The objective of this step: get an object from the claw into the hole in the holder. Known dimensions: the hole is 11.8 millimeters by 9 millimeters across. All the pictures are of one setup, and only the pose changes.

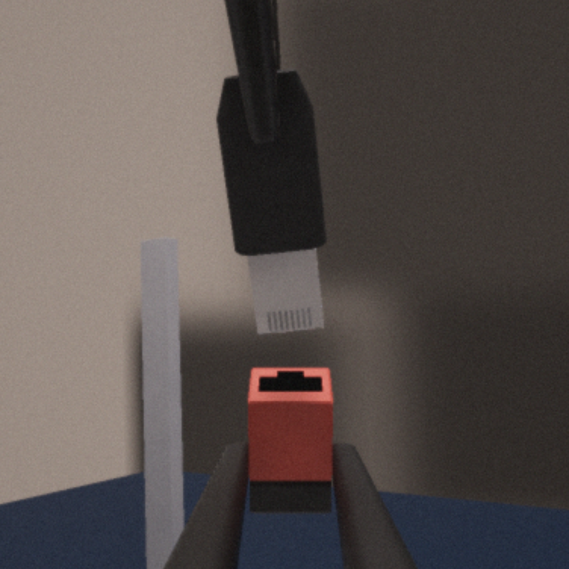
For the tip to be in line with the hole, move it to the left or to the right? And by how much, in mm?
0.1 mm left
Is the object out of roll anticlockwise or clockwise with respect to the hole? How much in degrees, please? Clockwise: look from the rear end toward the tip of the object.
0 degrees
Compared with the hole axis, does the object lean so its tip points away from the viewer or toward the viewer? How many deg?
0 degrees
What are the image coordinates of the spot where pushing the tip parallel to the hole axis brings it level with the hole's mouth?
[291, 387]
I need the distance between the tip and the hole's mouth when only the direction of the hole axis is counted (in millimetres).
12.3

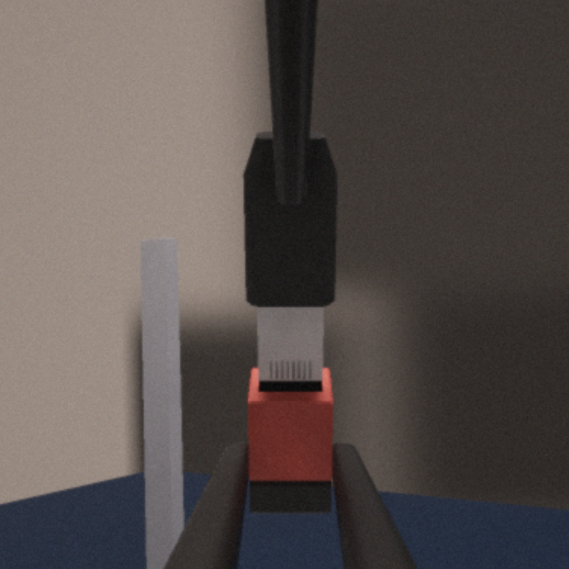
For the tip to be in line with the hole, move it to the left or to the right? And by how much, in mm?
0.0 mm
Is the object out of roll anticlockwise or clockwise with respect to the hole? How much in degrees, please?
0 degrees
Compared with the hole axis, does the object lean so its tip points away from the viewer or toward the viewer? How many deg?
0 degrees
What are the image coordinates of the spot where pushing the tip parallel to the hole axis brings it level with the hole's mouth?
[290, 383]
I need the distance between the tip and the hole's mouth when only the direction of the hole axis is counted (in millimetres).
2.1

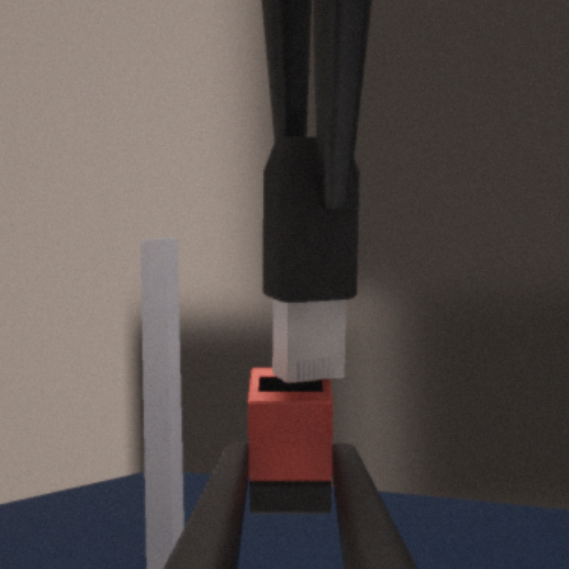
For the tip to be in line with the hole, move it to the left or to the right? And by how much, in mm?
3.3 mm left
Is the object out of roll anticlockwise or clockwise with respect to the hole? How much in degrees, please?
24 degrees anticlockwise
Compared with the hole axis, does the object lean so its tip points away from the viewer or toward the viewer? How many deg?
10 degrees toward
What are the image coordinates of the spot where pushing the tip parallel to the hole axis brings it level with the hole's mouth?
[308, 381]
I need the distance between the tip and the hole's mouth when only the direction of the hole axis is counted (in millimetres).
1.1

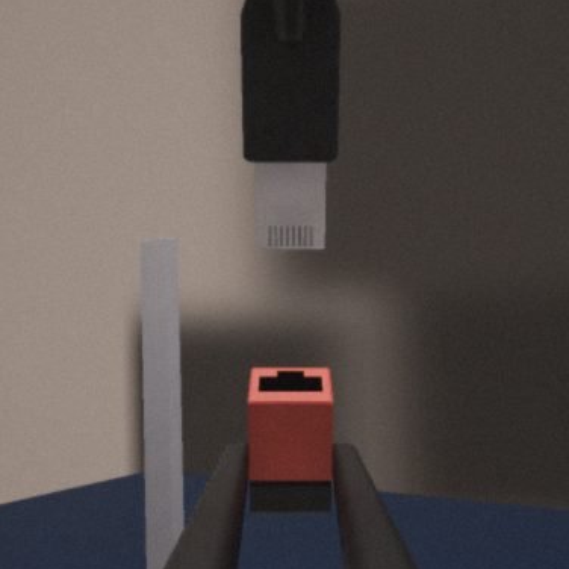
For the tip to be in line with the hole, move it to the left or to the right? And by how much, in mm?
0.0 mm
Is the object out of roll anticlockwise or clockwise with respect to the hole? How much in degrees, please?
0 degrees
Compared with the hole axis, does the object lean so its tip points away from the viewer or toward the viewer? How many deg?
0 degrees
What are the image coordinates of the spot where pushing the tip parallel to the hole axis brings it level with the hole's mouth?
[290, 383]
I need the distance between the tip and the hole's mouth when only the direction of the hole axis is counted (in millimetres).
26.8

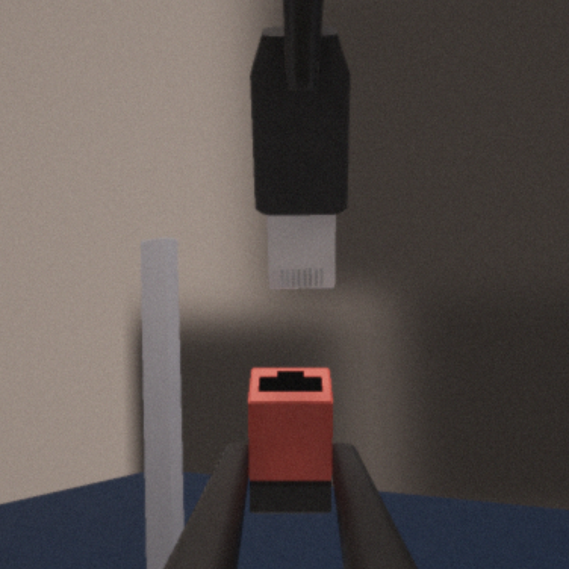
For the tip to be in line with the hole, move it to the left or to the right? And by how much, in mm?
2.0 mm left
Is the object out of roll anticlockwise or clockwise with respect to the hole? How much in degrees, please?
0 degrees
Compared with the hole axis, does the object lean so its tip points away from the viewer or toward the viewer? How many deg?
9 degrees away
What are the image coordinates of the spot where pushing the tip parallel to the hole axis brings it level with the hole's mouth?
[301, 376]
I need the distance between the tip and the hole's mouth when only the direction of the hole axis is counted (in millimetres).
19.0
